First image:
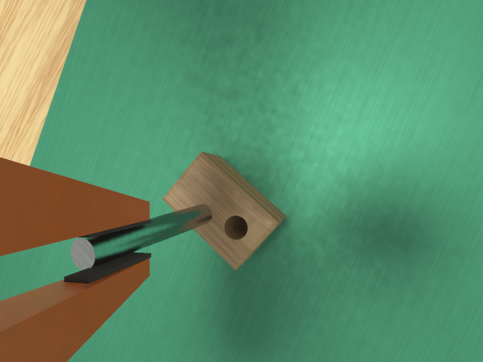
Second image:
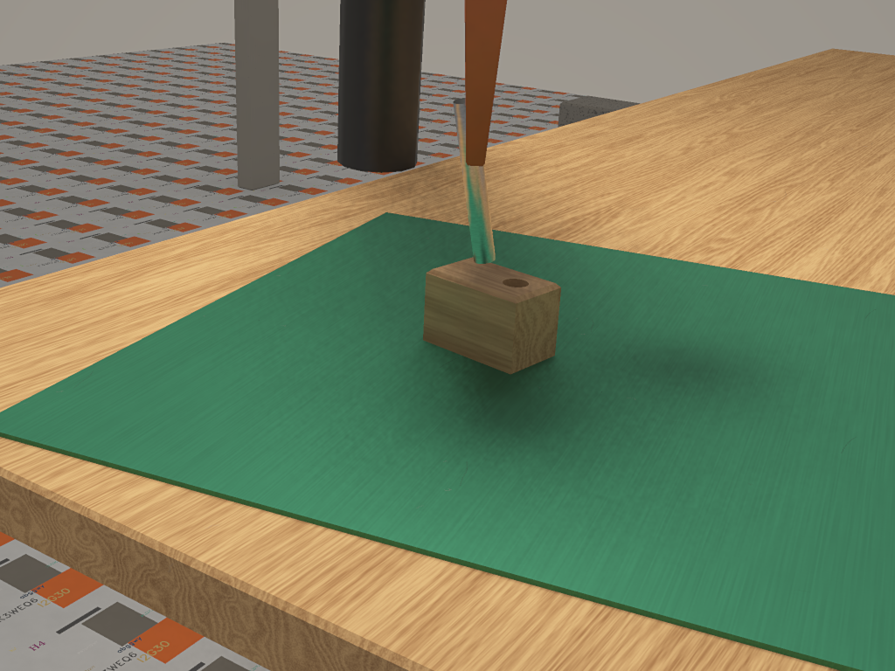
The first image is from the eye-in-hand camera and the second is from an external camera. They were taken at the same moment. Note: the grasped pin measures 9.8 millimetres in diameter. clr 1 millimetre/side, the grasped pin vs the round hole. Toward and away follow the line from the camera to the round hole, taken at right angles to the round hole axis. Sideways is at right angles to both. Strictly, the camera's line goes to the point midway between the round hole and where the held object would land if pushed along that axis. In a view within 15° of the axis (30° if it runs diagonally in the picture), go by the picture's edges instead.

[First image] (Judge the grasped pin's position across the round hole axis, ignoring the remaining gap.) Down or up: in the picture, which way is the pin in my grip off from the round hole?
up

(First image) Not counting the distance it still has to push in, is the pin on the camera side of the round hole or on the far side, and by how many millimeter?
On the far side, 10.7 mm.

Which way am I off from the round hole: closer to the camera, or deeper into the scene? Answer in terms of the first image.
Deeper into the scene.

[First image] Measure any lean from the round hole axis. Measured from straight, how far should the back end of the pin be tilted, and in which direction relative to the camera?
11°, toward the camera

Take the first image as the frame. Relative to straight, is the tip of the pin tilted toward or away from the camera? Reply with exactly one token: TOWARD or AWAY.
TOWARD

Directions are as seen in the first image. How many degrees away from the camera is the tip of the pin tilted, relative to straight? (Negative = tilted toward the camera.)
-11°
